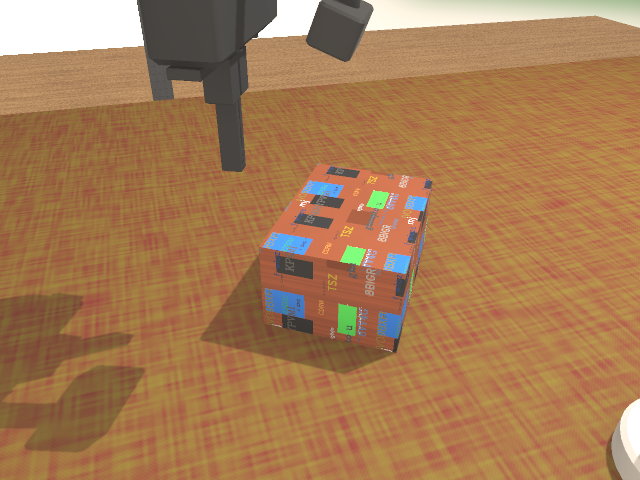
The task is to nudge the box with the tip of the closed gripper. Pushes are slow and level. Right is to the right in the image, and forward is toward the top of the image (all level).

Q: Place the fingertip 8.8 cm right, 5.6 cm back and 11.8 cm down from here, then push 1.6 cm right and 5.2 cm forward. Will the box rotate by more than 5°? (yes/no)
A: yes
